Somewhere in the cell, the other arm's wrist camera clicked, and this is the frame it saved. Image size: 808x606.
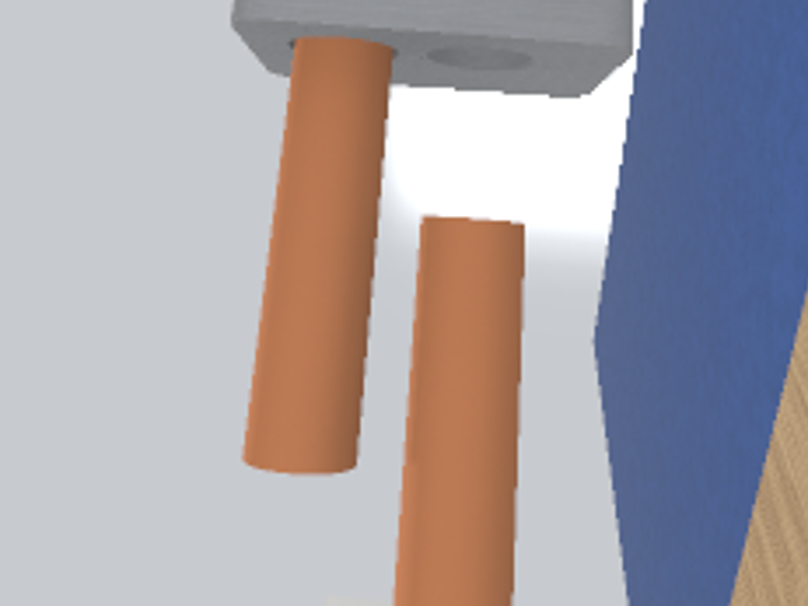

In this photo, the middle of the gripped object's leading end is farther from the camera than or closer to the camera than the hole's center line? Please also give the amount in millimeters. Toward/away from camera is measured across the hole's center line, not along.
Unclear from this view: probably between 9.0 mm closer and 2.0 mm farther. I'd look again from closer, or from another side.
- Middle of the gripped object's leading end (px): (473, 220)
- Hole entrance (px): (481, 59)
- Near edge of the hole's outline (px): (482, 47)
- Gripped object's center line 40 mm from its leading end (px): (453, 592)
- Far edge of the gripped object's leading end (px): (473, 222)
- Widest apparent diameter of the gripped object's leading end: 104 px
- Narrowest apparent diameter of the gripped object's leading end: 4 px
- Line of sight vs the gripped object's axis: 88.0°
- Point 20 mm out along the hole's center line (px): (473, 212)
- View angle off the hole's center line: 78.6°
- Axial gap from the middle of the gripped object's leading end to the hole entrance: 21.0 mm
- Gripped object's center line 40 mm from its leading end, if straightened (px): (453, 592)
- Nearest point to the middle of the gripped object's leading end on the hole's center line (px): (473, 220)
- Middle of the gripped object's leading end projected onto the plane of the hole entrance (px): (481, 59)
